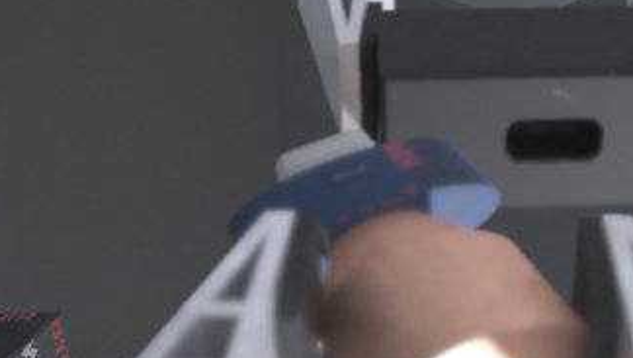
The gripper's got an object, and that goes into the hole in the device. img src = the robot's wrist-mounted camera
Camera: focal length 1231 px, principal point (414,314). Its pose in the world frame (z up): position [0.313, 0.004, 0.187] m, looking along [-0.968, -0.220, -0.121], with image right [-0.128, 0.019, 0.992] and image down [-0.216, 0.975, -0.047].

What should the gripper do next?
Swing the object's tail end 18 deg to the left, pivoting on its tip. Turn it 11 deg clockwise, as seen from its tail end. Move the object 26.9 mm to the right and 8.0 mm further from the camera. Then slide it straight in.
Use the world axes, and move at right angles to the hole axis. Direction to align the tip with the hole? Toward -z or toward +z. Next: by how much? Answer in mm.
+z, 26.8 mm
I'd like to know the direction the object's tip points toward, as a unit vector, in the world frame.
[-0.61, -0.68, -0.42]
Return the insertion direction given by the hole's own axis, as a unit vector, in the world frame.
[-0.67, -0.73, -0.11]
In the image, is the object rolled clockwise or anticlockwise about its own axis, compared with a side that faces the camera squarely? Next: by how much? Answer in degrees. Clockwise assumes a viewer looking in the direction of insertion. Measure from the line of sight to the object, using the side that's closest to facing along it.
clockwise, 18 deg
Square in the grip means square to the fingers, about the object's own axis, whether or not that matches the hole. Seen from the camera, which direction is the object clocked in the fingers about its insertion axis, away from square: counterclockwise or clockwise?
counterclockwise
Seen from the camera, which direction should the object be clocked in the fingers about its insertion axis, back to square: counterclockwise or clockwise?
clockwise
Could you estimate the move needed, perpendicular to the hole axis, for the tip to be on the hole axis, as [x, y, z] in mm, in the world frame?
[-7.5, 2.9, 26.8]
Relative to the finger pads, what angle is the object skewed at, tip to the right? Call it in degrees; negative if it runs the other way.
-22
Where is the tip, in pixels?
(322,158)
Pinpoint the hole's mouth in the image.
(553,140)
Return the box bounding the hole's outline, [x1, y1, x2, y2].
[506, 120, 600, 160]
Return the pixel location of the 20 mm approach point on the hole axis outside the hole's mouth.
(576,222)
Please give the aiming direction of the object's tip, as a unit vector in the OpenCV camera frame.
[-0.35, -0.51, 0.79]
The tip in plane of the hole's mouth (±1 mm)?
no
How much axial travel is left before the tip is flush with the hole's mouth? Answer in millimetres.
12.8 mm
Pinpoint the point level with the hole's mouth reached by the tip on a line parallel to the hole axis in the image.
(325,109)
